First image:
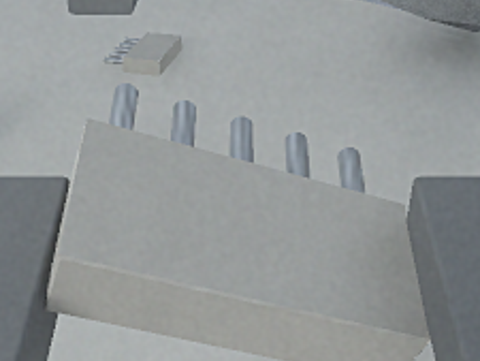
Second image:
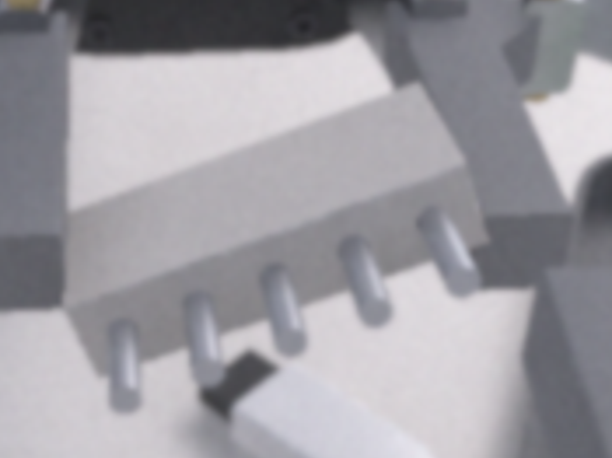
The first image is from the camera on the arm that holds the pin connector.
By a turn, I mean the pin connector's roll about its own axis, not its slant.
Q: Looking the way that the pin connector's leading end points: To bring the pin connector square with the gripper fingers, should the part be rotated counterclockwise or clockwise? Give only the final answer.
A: counterclockwise
